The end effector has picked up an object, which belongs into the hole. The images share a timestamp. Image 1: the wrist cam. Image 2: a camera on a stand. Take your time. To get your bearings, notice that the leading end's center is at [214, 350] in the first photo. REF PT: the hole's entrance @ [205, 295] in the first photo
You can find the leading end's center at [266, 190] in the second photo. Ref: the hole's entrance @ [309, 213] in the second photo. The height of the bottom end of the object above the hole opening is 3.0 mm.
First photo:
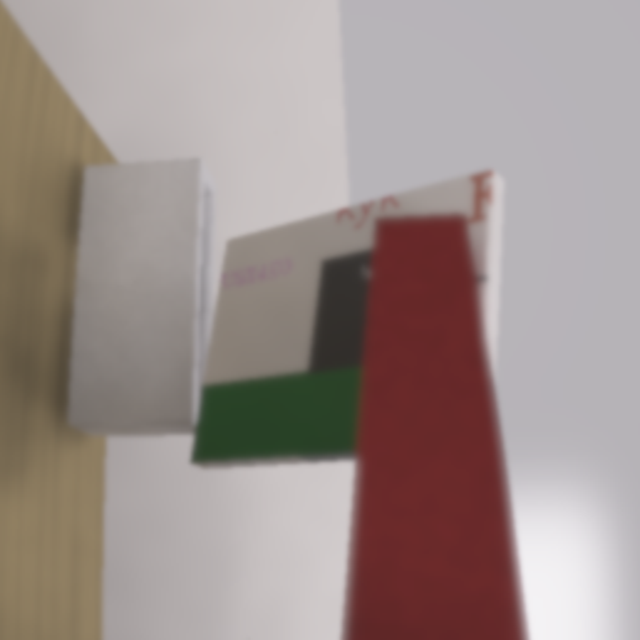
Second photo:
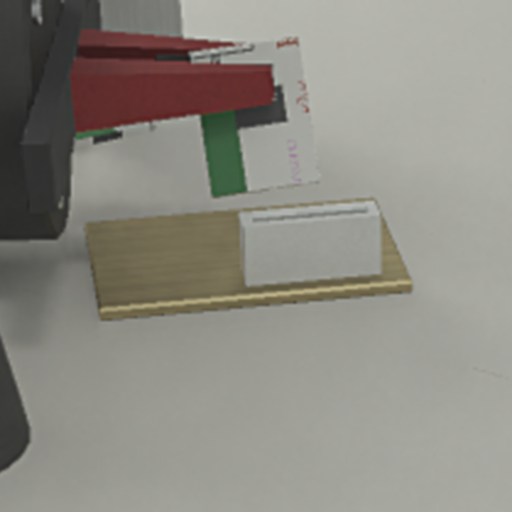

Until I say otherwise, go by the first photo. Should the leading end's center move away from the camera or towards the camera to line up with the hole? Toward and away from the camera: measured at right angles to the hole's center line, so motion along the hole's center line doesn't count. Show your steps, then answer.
The first photo: leading end at [214, 350], hole at [205, 295]
The second photo: leading end at [266, 190], hole at [309, 213]
Let g be the gap along the axis, d the offset away from the first photo's camera, and s the offset downward in the first photo
s ≈ 5.9 mm
In the first photo it looks 0.7 mm out along the axis: 0.97 g + 0.23 d - 0.01 s = 0.7
In the second photo it looks 5.4 mm out along the axis: 0.92 g - 0.35 d - 0.15 s = 5.4
Solving: g = 3.1 mm, d = -9.8 mm
Answer: Away
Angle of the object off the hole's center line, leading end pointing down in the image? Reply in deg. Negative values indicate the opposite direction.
+6
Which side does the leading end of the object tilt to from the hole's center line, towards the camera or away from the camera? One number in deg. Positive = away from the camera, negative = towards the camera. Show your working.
If it were straight, the object would be seen about 77° from end-on
It's seen about 45° from end-on
Its back end leans 77 - 45 = 32° towards the camera, so its leading end points away from the camera
Answer: +32
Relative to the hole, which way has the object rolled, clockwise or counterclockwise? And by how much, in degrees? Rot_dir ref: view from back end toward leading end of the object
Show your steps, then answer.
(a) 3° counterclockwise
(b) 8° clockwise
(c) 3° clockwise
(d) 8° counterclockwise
Across its leading end, its midline runs from [196, 466] to [232, 243]
Matched to the hole, that would run from [209, 469] to [220, 238]
So it's rolled about 8° clockwise
Answer: b
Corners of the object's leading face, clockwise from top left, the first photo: [225, 239], [239, 247], [203, 469], [188, 463]
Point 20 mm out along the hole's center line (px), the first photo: [385, 287]
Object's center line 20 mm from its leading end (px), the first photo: [374, 323]
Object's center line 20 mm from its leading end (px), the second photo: [252, 99]
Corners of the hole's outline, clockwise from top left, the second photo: [251, 216], [364, 206], [366, 211], [253, 221]
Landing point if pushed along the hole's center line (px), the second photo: [266, 203]
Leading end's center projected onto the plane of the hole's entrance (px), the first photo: [185, 351]
